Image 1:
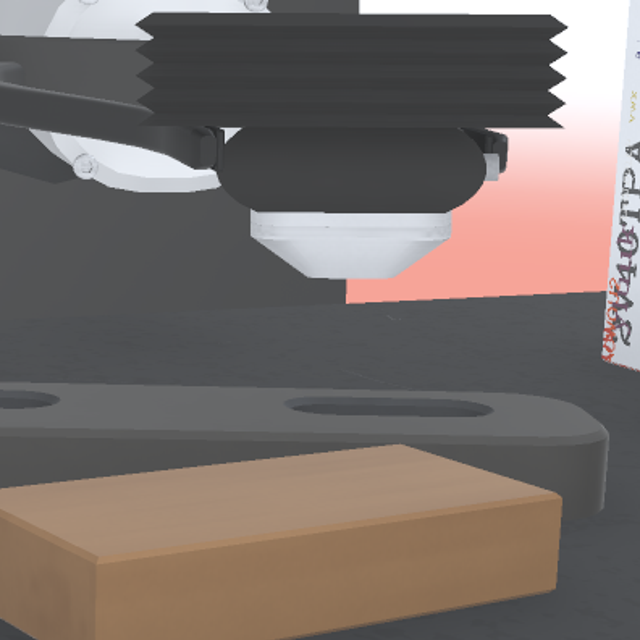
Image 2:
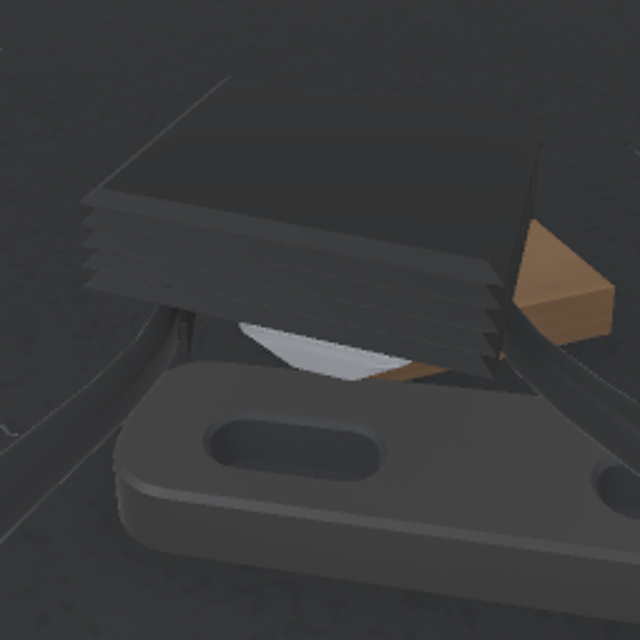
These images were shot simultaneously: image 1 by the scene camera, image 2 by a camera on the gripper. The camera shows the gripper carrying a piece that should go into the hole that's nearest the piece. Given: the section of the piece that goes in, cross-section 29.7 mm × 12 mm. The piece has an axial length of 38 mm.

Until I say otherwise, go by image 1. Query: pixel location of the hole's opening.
(389, 406)
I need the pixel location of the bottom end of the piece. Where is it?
(350, 276)
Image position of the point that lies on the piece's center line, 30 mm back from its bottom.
(352, 70)
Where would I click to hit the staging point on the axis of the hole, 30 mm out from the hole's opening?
(399, 206)
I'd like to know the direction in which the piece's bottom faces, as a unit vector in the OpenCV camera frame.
[-0.01, 0.97, 0.23]
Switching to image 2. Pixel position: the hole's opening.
(294, 444)
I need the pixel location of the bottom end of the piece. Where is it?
(326, 364)
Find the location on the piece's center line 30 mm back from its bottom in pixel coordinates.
(332, 196)
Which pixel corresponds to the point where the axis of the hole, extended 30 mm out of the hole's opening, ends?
(290, 291)
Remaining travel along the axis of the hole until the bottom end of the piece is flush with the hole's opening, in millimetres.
19.1 mm
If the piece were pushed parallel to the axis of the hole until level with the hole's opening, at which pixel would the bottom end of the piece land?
(327, 461)
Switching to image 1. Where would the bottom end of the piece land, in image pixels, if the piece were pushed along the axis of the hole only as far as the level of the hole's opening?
(344, 402)
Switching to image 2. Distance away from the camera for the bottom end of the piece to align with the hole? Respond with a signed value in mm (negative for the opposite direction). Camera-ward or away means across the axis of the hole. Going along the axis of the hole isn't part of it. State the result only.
4.1
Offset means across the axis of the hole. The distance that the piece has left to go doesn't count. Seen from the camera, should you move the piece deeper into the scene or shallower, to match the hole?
Deeper
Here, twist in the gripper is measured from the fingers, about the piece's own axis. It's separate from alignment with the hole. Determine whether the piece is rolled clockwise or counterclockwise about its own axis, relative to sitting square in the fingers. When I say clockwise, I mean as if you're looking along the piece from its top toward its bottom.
clockwise
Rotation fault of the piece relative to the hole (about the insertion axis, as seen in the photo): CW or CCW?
CW
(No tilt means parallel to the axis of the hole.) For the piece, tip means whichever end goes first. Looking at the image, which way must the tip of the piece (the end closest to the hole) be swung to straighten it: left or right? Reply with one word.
right
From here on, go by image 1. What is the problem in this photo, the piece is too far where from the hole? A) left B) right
A
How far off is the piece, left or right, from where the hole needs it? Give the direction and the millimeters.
6.7 mm left
